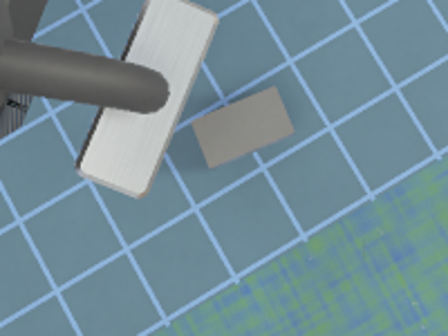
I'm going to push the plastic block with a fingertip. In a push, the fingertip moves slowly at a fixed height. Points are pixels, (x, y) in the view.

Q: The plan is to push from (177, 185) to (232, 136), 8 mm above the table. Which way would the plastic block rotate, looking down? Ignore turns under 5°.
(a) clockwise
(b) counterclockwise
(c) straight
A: c
